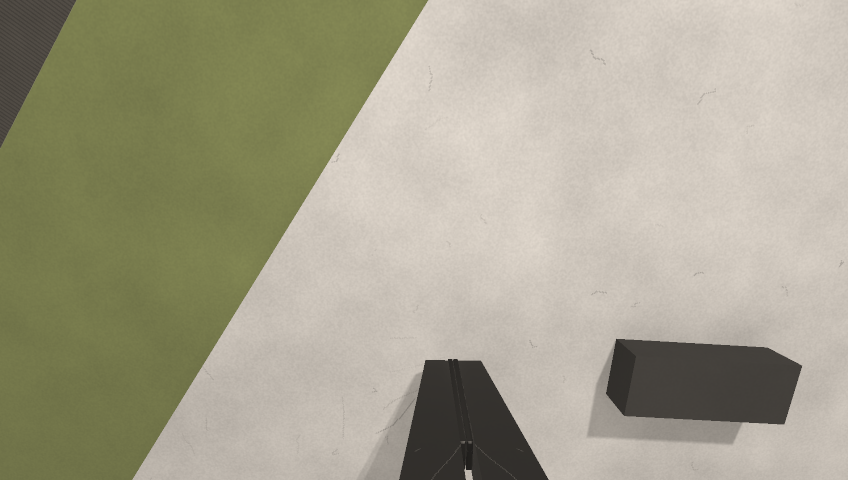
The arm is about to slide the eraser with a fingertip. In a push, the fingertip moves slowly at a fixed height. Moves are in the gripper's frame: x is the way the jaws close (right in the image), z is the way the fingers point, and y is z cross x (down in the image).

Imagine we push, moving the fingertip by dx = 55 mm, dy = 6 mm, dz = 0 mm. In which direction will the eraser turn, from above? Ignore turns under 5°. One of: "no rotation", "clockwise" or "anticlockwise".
no rotation
